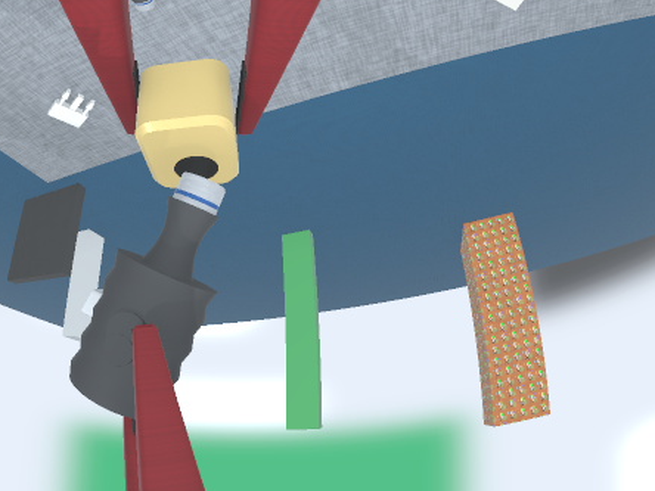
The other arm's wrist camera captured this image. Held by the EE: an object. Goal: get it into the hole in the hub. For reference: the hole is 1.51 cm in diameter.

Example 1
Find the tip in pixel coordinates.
(204, 181)
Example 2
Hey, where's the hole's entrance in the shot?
(196, 168)
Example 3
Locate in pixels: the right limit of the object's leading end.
(225, 189)
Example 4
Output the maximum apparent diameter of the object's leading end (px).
44 px
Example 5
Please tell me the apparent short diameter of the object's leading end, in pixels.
5 px
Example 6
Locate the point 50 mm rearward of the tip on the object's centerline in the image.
(142, 325)
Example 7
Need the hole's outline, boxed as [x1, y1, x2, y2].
[174, 155, 218, 180]
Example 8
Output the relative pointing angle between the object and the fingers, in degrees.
40°
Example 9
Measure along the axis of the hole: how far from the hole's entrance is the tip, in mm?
9.3 mm
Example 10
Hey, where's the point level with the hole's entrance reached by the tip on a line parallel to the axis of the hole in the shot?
(204, 157)
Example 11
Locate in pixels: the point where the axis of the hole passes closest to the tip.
(196, 192)
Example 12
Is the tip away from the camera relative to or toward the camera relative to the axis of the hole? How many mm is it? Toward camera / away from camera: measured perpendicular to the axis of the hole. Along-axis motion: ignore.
toward, 6.8 mm
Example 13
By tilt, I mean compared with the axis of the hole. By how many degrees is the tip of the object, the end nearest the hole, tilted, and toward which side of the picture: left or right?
24° to the right
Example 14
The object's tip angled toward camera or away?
toward
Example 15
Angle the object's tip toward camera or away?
away
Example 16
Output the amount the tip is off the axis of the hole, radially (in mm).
7.3 mm
